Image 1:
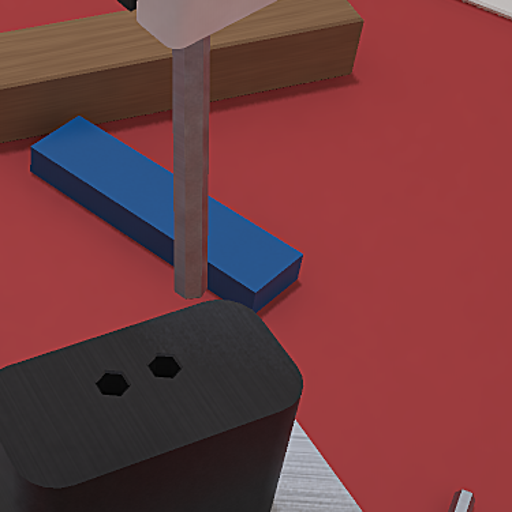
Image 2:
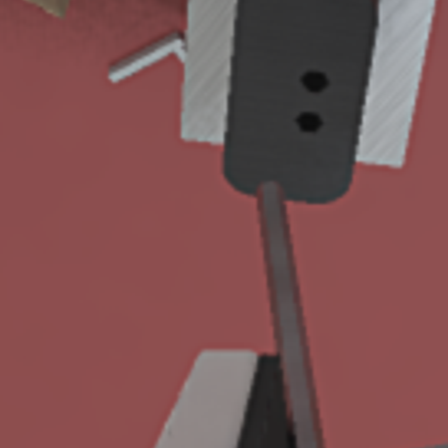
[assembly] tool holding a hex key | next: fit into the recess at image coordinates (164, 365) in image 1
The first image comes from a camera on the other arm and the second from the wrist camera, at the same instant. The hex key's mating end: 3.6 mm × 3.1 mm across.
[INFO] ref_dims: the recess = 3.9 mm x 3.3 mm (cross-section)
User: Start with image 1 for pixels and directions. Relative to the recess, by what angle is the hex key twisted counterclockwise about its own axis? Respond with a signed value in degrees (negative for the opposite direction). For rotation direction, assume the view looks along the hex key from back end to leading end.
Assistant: +11
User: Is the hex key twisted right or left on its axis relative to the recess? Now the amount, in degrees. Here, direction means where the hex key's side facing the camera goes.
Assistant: Right, 11°
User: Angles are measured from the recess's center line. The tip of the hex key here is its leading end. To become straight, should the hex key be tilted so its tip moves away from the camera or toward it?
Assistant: It should be tilted so its tip moves away from the camera.
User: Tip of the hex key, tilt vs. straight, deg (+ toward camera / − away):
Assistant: 9°
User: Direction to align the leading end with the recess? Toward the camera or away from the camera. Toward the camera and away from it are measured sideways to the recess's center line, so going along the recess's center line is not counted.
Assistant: Away
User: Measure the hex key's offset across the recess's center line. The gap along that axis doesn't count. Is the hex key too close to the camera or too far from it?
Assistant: Too close
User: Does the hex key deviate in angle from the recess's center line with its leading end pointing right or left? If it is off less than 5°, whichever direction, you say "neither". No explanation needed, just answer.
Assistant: Right
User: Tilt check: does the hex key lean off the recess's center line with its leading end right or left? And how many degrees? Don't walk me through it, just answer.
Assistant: Right, 6°
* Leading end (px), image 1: (190, 291)
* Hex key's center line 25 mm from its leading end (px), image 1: (191, 81)
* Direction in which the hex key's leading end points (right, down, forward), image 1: [0.08, 0.78, 0.62]
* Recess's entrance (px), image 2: (308, 123)
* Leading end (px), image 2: (269, 190)
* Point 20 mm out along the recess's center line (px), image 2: (296, 212)
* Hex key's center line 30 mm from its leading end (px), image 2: (294, 365)
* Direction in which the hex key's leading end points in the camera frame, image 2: [-0.23, -0.56, 0.79]
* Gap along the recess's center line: 17 mm
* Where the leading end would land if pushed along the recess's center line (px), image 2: (282, 117)
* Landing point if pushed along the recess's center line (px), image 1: (176, 389)
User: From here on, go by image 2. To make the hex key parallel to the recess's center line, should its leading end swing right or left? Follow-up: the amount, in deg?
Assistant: Right, 11°
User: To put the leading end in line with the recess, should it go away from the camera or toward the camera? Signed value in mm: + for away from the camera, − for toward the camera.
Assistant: 0
